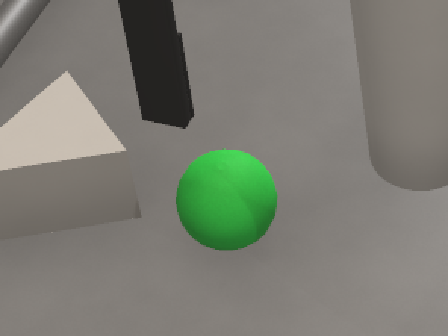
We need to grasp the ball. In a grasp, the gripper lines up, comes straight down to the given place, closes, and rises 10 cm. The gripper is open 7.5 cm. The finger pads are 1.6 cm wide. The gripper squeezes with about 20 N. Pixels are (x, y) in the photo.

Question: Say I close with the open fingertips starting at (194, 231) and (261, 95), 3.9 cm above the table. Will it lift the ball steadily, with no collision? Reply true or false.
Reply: false
